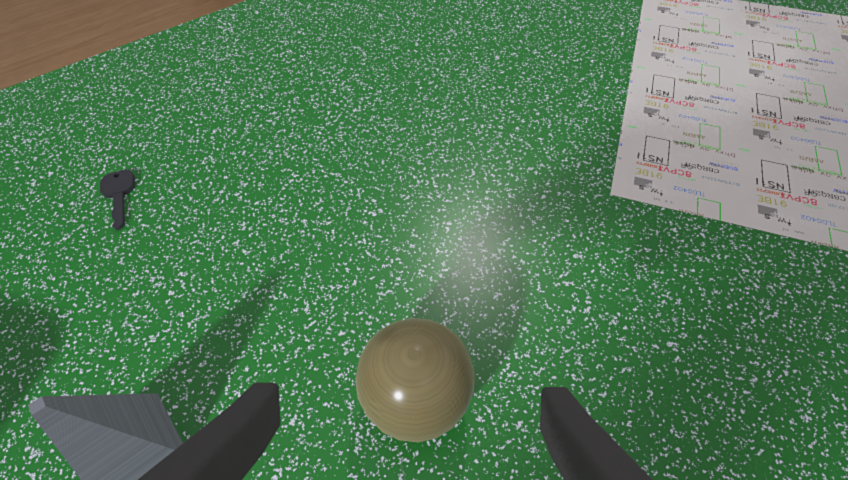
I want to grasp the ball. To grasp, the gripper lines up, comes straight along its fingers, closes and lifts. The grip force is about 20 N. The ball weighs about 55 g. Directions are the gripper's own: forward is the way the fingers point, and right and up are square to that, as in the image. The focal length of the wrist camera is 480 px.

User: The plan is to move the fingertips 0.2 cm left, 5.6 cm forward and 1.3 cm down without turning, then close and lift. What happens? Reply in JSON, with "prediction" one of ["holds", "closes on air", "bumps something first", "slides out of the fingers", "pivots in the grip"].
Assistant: {"prediction": "holds"}

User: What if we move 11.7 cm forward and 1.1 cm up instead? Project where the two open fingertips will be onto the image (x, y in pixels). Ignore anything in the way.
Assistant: [344, 285] and [497, 287]

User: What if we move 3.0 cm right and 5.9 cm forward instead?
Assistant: [386, 341] and [579, 344]
